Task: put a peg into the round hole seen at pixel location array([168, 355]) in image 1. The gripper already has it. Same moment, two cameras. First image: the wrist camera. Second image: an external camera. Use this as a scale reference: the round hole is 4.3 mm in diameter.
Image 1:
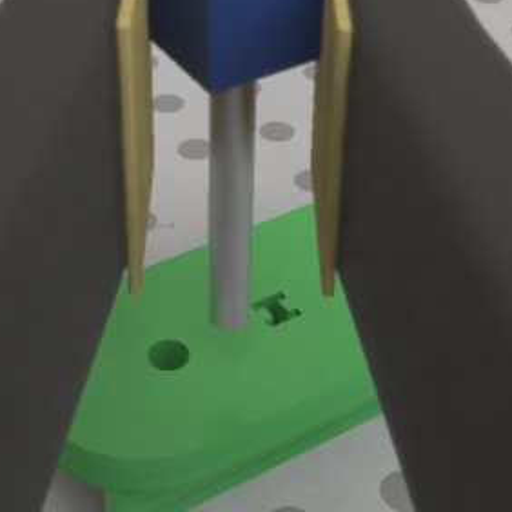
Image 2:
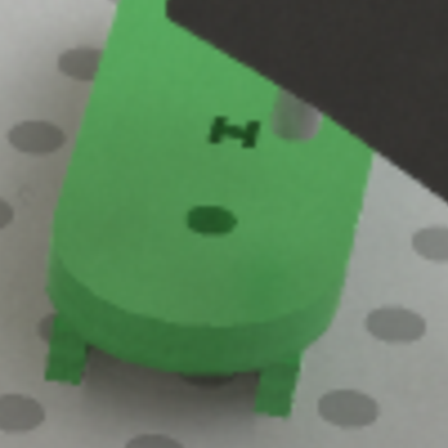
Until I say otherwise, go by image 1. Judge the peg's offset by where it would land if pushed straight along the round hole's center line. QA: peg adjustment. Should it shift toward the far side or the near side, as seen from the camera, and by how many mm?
Far side, 3 mm
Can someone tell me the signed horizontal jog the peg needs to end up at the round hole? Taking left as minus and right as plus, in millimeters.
-6 mm
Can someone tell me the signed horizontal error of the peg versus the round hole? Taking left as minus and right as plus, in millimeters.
+6 mm
